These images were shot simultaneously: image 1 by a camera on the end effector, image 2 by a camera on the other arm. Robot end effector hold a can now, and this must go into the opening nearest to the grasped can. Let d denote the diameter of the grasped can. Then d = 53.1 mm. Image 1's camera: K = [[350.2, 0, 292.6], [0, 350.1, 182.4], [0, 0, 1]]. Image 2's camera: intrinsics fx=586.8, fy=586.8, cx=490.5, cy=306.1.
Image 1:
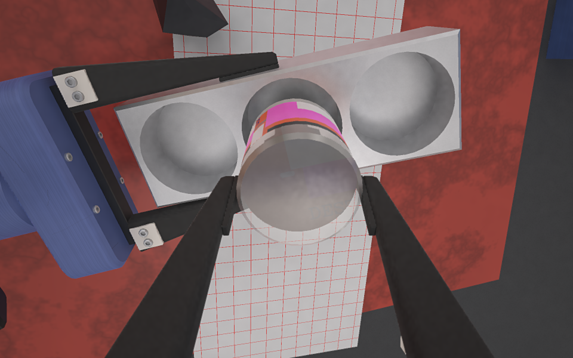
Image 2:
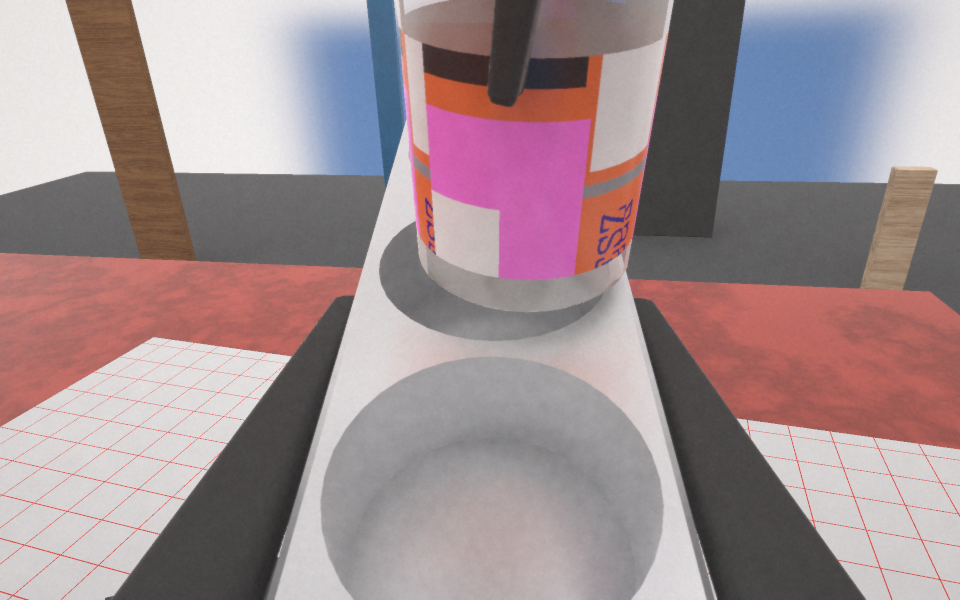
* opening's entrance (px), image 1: (291, 129)
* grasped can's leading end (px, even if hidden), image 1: (294, 142)
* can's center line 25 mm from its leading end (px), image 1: (296, 157)
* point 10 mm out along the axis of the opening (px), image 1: (291, 135)
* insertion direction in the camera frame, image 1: [0.01, -0.43, 0.90]
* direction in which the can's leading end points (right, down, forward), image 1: [-0.03, -0.42, 0.91]
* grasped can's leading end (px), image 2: (522, 252)
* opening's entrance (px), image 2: (494, 261)
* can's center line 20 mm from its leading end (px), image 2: (525, 181)
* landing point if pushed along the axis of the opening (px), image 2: (522, 261)
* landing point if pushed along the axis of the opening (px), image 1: (294, 141)
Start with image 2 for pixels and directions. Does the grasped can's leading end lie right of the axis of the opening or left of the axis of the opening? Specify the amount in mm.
7.3 mm right
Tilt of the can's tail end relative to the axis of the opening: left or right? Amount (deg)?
0.3° left
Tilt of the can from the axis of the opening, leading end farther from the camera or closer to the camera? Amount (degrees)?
2.7° closer
